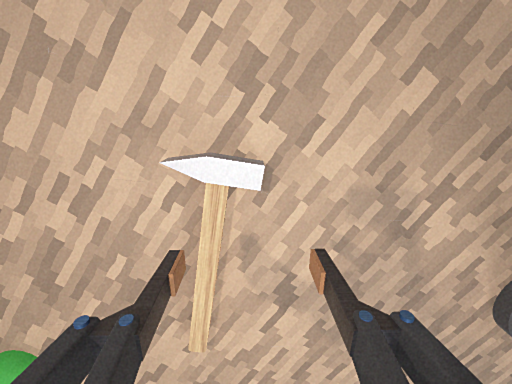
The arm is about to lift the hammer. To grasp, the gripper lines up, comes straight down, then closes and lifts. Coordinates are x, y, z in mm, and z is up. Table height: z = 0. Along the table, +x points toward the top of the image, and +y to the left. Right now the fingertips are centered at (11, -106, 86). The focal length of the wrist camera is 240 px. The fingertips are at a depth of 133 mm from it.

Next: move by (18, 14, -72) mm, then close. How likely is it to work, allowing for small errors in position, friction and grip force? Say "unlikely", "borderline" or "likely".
borderline

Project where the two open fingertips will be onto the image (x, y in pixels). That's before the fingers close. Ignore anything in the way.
(187, 188) and (272, 188)

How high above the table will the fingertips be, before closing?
14 mm

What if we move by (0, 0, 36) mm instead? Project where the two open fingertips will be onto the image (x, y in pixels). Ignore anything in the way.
(163, 310) and (330, 307)

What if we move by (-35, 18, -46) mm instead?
(181, 263) and (269, 263)

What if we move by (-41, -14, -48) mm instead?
(222, 268) and (308, 267)

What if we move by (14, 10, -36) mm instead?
(182, 210) and (284, 210)

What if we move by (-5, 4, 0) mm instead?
(178, 266) and (301, 265)

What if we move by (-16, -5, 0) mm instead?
(196, 282) and (316, 281)

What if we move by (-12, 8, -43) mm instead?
(189, 239) and (283, 239)
